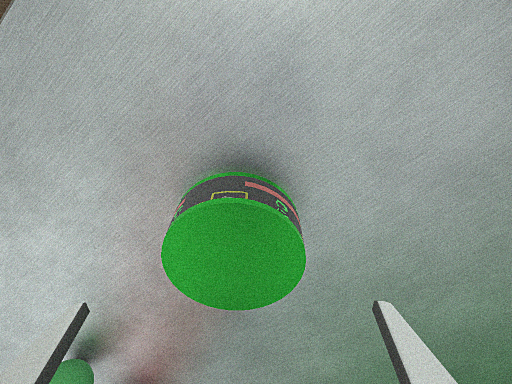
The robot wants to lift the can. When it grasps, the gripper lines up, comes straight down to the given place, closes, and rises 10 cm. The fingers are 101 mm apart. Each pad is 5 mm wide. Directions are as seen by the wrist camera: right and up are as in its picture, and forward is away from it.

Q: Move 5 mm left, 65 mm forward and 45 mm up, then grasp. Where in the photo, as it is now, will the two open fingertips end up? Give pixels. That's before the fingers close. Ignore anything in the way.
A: (141, 185) and (318, 182)

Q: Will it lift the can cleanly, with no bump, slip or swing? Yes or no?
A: No
